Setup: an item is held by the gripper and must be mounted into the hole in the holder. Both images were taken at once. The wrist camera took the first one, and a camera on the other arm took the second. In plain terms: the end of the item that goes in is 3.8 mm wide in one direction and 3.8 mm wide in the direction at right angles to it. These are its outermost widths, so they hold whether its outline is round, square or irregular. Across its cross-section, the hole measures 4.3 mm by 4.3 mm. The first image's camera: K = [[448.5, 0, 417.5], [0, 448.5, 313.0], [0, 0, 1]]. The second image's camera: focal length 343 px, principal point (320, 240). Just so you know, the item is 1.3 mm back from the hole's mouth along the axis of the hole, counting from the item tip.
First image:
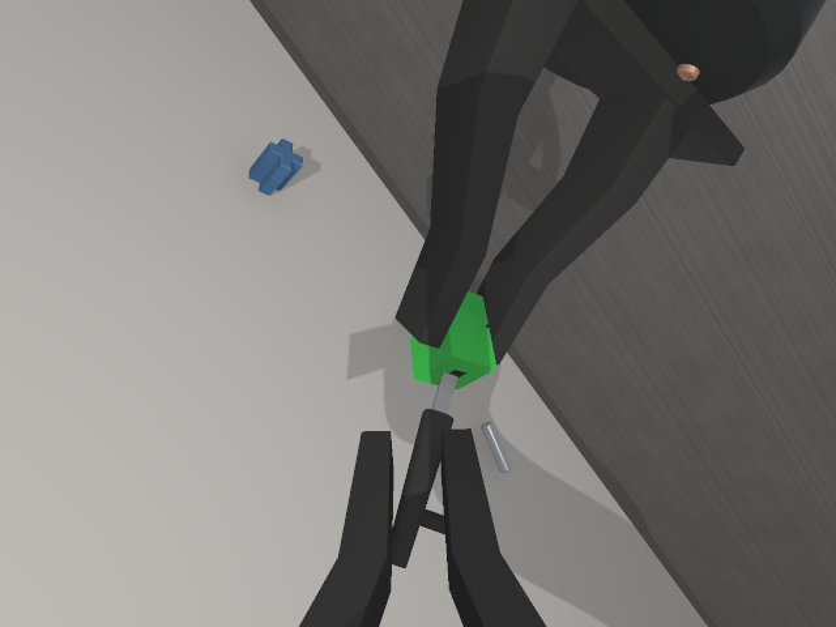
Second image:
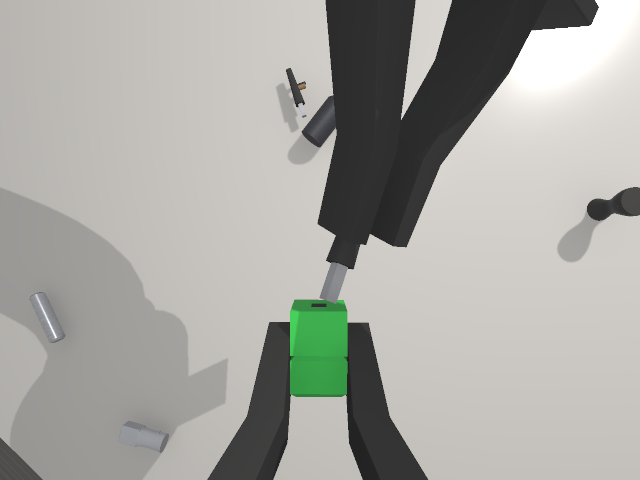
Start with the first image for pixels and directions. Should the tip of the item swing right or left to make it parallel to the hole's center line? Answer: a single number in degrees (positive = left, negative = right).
22

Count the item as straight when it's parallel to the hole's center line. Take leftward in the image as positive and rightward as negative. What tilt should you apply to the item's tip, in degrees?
22°
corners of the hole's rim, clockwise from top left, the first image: (443, 376), (454, 369), (466, 373), (455, 379)
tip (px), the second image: (327, 301)
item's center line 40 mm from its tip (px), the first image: (400, 544)

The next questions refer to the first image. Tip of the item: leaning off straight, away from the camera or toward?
Away

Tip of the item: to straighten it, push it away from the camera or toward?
Toward
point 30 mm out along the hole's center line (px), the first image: (473, 497)
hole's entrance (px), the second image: (318, 305)
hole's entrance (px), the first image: (455, 374)

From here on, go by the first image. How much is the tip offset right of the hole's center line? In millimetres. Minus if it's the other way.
-2

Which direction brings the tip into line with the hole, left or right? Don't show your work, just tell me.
right
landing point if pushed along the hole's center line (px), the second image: (327, 305)
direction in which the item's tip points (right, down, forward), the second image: [-0.32, 0.93, -0.17]
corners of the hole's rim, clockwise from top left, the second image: (311, 303), (326, 303), (326, 306), (311, 306)

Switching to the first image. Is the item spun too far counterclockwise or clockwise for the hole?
Counterclockwise

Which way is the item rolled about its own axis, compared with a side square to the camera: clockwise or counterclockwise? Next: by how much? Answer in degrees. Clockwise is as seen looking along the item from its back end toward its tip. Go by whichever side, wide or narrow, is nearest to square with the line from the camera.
Unclear from this view: probably between 37° clockwise and 4° counterclockwise. A closer look or another angle would help.
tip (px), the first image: (449, 377)
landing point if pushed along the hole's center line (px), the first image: (448, 372)
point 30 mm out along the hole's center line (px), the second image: (319, 201)

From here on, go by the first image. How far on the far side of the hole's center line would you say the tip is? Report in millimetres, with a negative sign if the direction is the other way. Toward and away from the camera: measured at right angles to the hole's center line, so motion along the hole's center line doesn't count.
-2

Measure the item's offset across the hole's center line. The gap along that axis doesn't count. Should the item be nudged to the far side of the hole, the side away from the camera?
Yes
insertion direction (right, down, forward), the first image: [-0.09, -0.85, 0.52]
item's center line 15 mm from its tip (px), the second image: (343, 252)
